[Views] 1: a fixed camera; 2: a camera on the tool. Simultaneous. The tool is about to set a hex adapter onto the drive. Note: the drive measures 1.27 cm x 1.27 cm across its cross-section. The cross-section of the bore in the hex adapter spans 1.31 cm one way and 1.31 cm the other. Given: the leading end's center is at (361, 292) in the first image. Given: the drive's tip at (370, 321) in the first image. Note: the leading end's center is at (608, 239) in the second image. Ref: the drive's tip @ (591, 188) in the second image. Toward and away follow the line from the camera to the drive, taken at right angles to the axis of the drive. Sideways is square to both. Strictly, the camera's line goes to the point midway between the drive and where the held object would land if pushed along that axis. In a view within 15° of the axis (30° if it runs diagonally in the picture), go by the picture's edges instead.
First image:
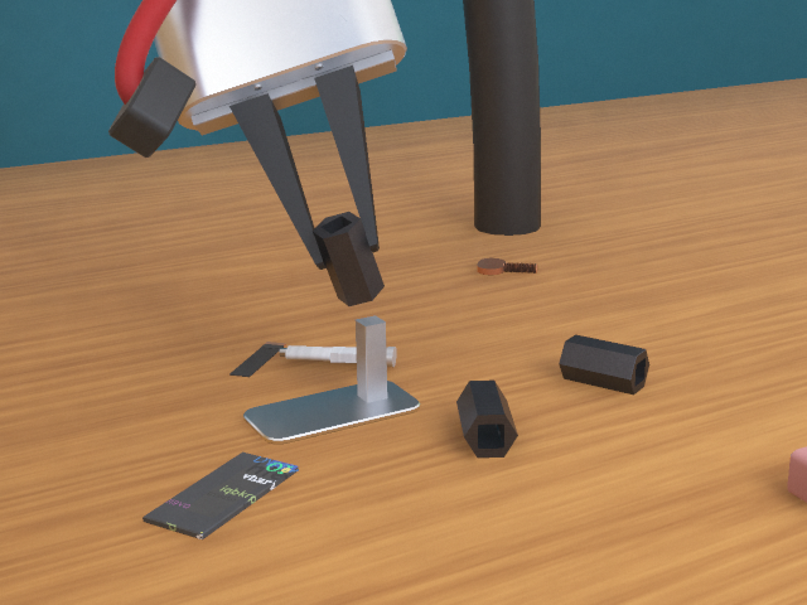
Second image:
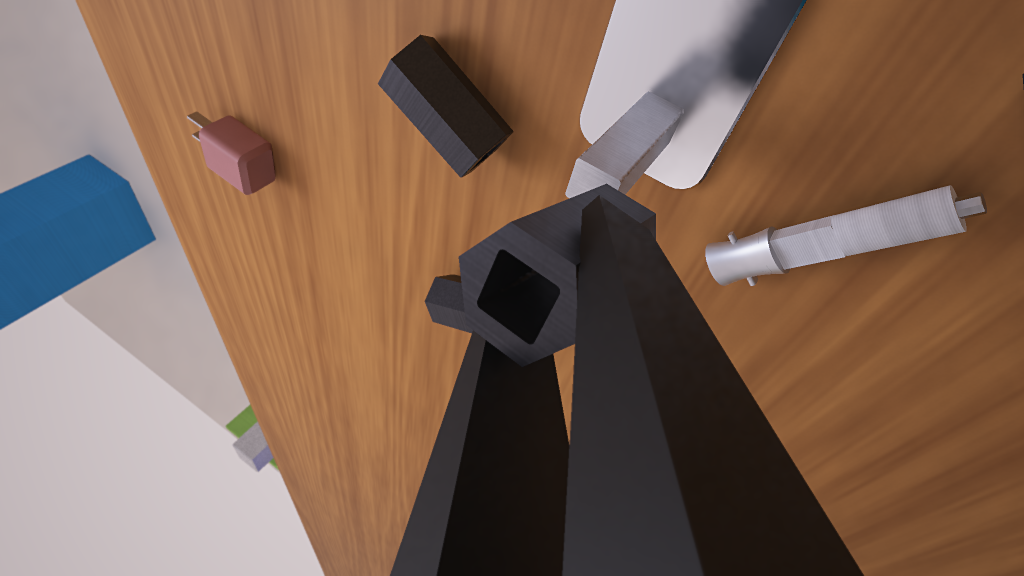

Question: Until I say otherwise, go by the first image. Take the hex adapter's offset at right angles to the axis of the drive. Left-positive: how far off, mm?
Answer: 4.4 mm

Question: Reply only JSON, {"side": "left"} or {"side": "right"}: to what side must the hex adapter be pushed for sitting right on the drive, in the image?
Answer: {"side": "right"}

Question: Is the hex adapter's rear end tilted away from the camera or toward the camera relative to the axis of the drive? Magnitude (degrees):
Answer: Toward, 13 degrees

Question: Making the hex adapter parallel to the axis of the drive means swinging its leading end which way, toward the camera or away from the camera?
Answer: Toward

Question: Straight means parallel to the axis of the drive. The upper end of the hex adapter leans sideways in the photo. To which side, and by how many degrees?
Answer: Left, 16°

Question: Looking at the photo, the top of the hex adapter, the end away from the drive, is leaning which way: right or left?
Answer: left

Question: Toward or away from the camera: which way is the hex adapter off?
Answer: Away from the camera

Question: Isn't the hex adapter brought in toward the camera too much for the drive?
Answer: No
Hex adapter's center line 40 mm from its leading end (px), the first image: (338, 230)
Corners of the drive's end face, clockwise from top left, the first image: (354, 319), (375, 315), (386, 322), (365, 326)
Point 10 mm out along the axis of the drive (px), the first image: (369, 303)
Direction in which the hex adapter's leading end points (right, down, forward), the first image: [0.28, 0.81, 0.52]
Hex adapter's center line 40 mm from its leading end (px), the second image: (526, 291)
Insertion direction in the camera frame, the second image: [0.53, -0.60, 0.60]
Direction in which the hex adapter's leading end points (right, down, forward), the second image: [0.50, -0.31, 0.81]
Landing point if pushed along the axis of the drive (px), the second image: (630, 212)
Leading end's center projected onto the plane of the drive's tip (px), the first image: (362, 314)
